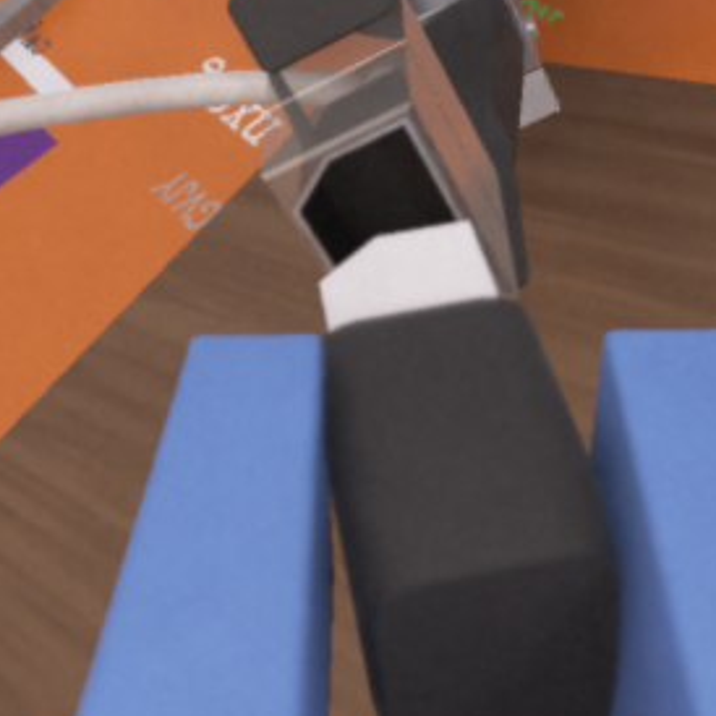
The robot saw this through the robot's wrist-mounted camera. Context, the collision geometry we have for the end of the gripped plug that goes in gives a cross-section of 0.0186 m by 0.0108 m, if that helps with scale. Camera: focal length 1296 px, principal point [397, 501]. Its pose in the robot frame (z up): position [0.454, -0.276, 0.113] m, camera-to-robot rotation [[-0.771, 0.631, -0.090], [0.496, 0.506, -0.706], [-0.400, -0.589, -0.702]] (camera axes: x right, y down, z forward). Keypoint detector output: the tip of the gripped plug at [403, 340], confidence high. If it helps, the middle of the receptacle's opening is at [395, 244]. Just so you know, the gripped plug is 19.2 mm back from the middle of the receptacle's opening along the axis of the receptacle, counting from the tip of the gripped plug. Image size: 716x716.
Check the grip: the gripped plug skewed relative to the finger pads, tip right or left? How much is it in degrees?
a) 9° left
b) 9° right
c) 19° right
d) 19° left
a

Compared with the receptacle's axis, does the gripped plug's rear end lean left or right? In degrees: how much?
8° right

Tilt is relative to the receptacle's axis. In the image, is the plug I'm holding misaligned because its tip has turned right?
No

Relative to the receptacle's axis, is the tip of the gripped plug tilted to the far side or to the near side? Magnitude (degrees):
1° to the near side

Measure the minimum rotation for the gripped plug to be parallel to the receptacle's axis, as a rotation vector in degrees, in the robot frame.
[4, -1, -7]

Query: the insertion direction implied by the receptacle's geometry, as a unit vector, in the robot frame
[-0.47, -0.88, -0.09]

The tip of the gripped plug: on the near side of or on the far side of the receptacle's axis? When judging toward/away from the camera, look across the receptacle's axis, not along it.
Near side

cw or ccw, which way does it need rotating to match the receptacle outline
ccw

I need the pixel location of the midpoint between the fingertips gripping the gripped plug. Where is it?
[458, 465]

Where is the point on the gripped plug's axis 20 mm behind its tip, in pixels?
[458, 531]

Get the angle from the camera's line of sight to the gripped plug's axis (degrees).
38

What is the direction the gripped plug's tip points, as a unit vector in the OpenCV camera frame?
[-0.17, -0.69, 0.71]

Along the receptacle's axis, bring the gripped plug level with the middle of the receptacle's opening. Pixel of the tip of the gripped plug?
[394, 203]
